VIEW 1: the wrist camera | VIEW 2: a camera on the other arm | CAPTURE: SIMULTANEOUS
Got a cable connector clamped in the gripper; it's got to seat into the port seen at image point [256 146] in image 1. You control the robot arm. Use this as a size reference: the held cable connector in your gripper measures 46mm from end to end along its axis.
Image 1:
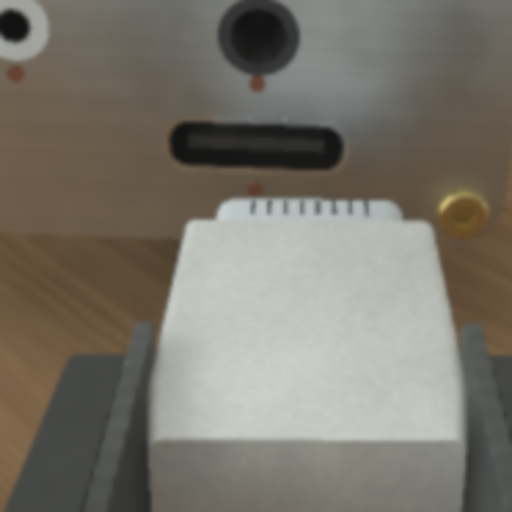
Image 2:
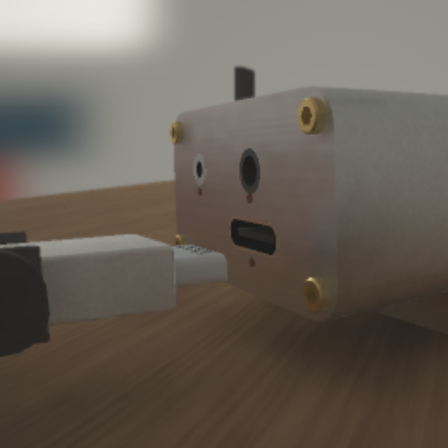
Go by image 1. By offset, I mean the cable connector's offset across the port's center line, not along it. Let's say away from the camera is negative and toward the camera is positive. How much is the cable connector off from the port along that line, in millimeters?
-2.9 mm
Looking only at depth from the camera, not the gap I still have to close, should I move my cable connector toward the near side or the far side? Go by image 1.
Toward the near side.
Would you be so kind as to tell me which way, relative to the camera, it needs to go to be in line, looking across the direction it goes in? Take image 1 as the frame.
Toward the camera
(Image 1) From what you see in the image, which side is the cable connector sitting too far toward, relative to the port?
The right
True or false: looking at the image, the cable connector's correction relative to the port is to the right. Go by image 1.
False
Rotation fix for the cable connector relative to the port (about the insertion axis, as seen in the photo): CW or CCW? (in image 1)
CW
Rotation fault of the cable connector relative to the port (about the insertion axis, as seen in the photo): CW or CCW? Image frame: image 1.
CCW
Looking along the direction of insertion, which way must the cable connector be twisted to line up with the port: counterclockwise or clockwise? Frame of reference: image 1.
clockwise
